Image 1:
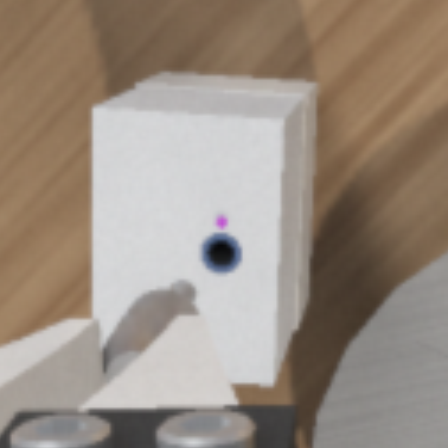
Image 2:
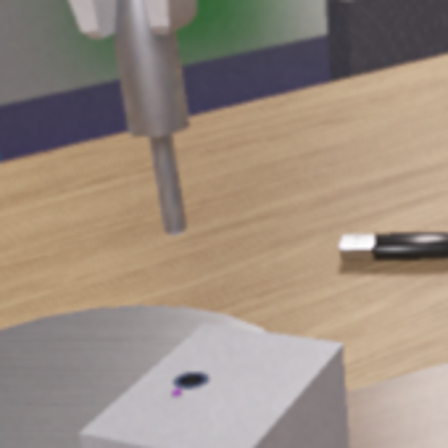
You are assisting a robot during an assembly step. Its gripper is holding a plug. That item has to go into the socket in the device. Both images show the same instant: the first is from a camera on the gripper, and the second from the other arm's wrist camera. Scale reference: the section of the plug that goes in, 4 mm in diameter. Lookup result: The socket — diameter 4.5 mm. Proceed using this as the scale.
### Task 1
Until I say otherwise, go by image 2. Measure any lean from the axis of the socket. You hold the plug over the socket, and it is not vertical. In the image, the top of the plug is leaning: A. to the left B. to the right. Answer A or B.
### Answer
A
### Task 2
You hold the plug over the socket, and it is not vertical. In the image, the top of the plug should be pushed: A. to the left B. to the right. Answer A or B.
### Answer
B
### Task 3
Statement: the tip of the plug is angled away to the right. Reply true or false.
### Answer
true
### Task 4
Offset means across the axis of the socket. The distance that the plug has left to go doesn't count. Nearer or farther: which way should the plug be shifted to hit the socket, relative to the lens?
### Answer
Farther
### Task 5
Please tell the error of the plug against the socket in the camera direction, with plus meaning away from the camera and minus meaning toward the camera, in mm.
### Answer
-1.0 mm
